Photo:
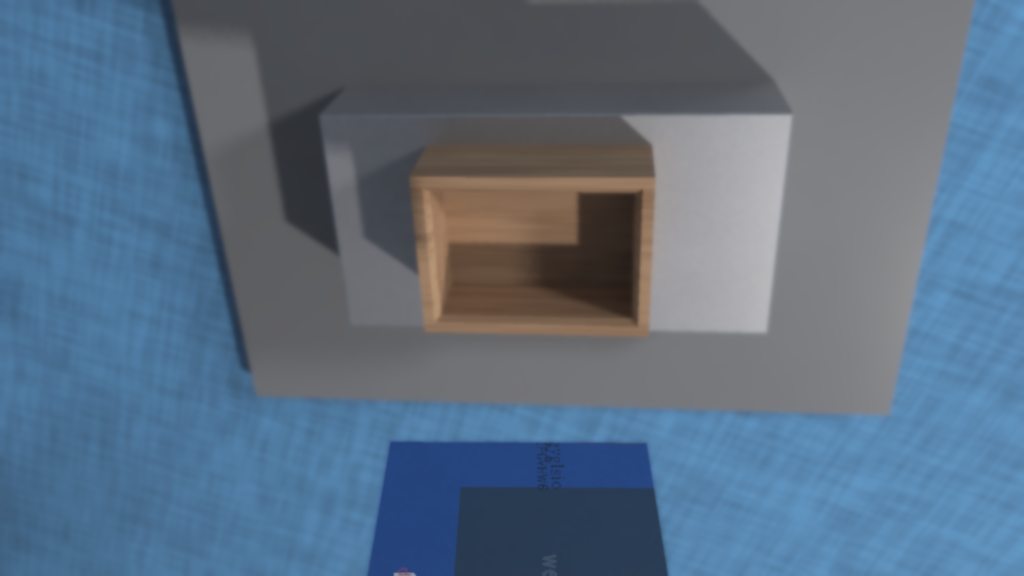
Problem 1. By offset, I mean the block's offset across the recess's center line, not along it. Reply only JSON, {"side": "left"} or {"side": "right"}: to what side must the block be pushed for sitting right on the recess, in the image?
{"side": "left"}
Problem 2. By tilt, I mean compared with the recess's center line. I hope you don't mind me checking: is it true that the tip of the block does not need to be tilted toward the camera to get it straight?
Yes
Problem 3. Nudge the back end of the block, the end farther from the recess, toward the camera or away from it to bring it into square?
Toward the camera
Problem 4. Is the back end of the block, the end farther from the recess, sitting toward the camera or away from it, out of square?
Away from it
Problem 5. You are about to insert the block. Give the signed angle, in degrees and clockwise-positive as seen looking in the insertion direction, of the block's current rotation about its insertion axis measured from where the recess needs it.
+2°
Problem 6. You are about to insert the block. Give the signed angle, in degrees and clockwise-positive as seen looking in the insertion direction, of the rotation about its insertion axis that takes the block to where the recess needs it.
-2°
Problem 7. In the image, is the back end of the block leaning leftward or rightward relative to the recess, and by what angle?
Rightward, 6°
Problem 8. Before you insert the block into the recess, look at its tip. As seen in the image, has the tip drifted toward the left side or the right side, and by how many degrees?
The left side, 6 degrees
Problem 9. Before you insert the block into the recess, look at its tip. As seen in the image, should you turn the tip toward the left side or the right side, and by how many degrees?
The right side, 6 degrees
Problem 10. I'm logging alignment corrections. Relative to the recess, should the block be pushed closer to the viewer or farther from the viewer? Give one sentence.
It should be pushed closer to the viewer.
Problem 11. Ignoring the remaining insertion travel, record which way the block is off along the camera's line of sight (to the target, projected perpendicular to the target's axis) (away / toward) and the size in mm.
Away, 14.9 mm
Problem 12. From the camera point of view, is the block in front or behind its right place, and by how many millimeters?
Behind, 14.9 mm
